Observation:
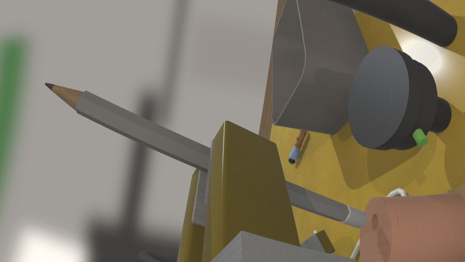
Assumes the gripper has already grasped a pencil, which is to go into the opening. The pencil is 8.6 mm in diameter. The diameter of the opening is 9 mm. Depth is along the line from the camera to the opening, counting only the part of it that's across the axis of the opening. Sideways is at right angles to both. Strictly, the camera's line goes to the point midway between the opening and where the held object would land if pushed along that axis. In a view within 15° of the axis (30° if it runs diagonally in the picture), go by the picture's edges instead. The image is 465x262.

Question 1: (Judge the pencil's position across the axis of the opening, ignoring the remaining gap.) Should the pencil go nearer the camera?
No
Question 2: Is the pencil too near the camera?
Yes
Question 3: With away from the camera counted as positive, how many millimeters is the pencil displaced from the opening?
-3 mm
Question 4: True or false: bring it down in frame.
True
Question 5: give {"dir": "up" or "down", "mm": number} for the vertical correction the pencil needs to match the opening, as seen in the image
{"dir": "down", "mm": 1}
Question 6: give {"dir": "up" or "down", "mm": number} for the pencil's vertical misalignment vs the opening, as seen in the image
{"dir": "up", "mm": 1}
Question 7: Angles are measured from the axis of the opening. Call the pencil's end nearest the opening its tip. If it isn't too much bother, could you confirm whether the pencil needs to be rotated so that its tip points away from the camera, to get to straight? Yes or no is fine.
No
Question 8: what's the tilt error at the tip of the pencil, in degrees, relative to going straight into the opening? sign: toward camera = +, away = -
-31°
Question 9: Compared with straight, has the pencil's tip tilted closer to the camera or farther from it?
Farther from the camera.
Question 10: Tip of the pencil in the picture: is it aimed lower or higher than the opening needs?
lower
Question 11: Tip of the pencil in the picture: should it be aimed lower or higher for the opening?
higher
